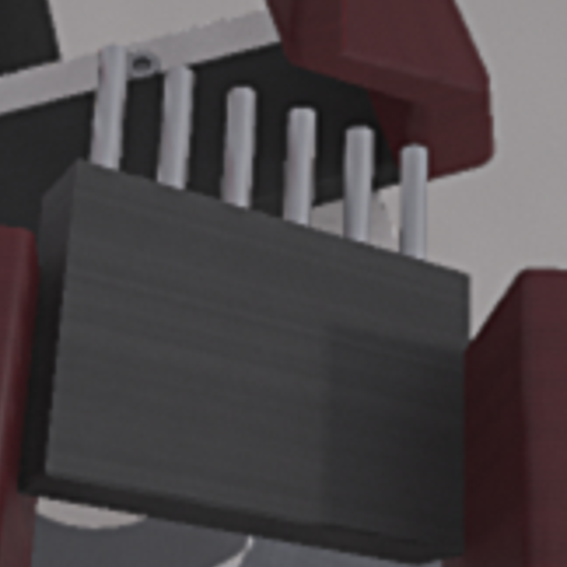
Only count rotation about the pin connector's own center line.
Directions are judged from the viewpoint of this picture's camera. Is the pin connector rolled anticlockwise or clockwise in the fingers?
Clockwise

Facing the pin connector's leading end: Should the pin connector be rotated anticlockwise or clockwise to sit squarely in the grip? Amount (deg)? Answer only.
Clockwise, 25°

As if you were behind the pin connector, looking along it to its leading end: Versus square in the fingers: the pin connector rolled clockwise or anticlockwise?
Clockwise

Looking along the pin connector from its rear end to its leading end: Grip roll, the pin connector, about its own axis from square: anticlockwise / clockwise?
Clockwise
